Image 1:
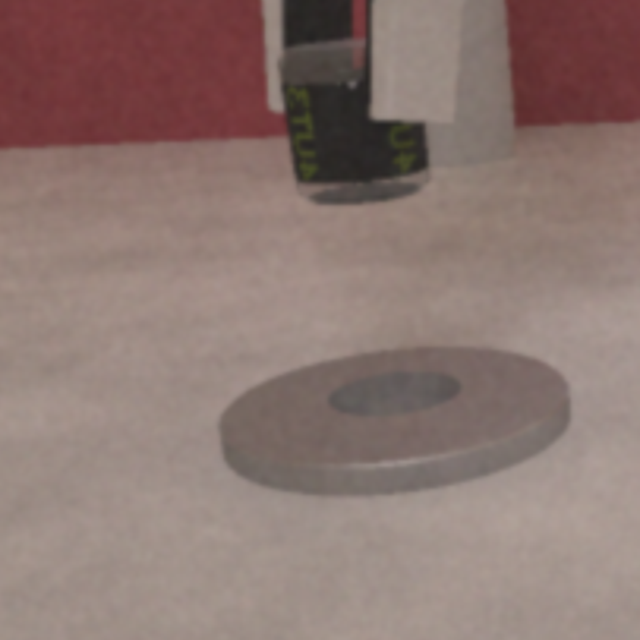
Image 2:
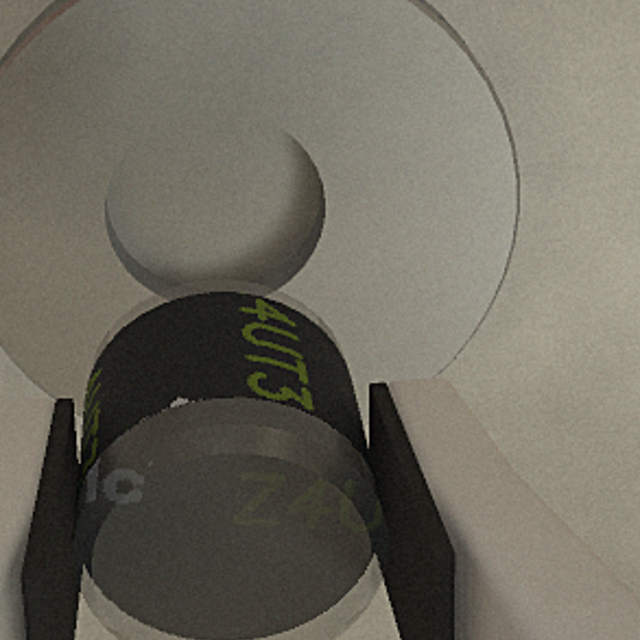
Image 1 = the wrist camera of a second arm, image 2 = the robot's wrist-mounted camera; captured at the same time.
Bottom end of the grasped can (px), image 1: (365, 193)
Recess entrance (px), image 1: (394, 392)
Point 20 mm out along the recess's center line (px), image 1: (385, 318)
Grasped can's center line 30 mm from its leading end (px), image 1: (348, 62)
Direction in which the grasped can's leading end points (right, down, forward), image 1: [0.08, 0.89, 0.45]
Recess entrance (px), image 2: (215, 212)
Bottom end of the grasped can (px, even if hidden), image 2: (217, 386)
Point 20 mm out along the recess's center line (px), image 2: (221, 271)
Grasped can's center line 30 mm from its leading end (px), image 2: (230, 543)
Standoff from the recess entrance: 50.9 mm
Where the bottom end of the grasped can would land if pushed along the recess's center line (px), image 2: (204, 212)
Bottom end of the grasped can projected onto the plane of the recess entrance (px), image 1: (391, 391)
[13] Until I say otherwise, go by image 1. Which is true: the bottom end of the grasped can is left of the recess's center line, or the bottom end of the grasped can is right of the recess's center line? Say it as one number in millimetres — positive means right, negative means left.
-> -0.9
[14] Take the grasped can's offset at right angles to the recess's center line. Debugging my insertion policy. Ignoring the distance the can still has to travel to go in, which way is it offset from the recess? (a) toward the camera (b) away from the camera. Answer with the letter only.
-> b
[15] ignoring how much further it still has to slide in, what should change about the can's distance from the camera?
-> make it closer
